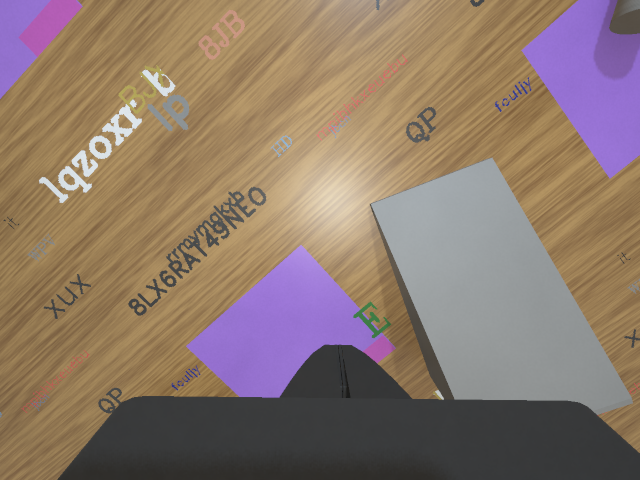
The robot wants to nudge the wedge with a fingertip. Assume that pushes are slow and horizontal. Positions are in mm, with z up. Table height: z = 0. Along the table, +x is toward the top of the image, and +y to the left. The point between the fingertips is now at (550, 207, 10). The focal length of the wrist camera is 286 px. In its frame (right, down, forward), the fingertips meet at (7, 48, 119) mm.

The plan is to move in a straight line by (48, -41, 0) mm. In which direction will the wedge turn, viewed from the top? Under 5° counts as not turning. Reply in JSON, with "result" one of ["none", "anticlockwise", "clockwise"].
{"result": "clockwise"}
